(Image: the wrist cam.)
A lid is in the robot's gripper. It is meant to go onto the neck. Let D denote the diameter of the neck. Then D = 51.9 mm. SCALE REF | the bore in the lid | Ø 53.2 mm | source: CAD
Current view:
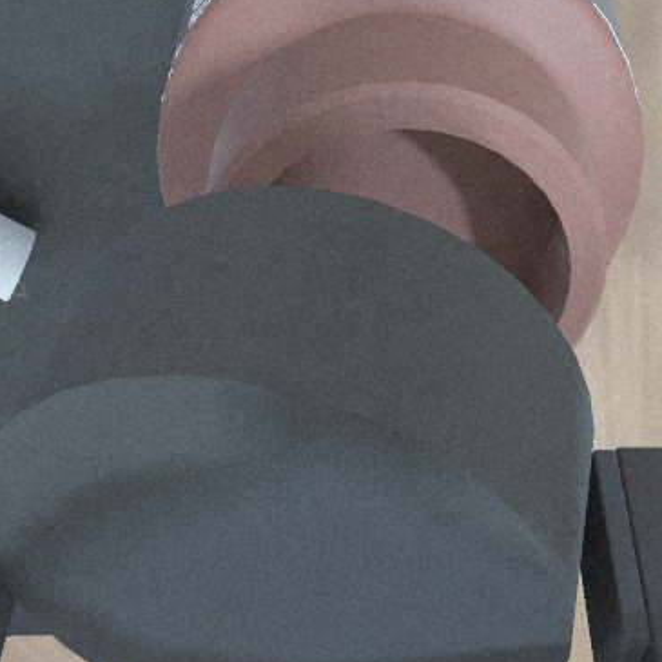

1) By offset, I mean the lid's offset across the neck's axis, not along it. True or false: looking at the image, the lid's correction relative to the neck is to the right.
True
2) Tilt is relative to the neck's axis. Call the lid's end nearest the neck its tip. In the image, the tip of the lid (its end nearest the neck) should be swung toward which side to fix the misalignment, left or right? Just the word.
left
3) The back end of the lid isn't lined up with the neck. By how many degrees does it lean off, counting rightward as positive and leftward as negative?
-11°
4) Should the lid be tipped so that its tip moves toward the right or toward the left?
Its tip should move toward the left.
